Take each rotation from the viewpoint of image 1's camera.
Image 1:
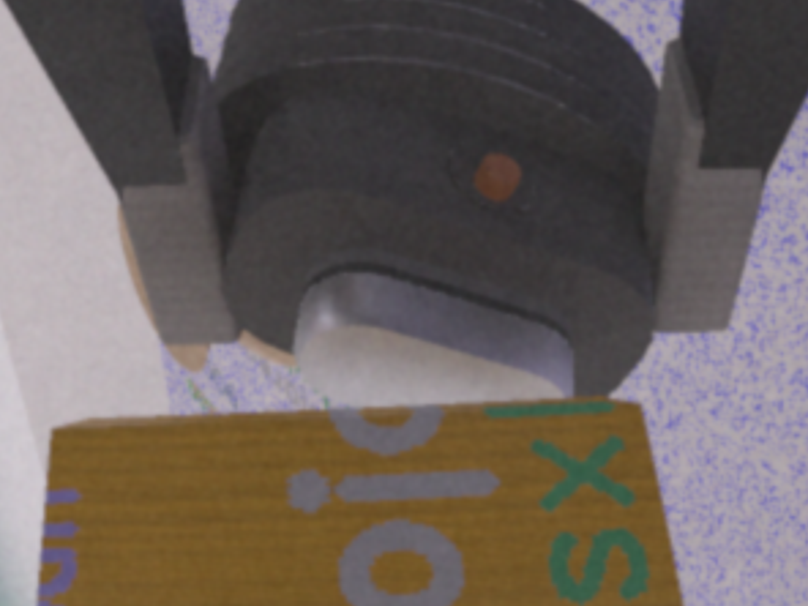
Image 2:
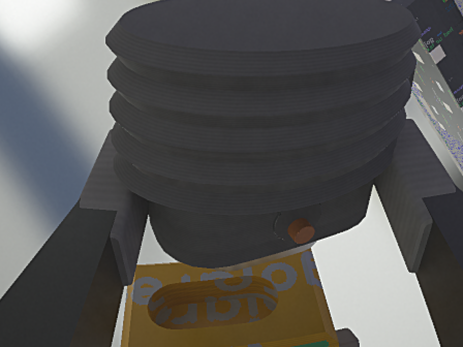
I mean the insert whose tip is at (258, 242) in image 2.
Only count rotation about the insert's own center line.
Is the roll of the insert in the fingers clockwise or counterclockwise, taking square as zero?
clockwise
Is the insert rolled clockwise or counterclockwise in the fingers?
clockwise
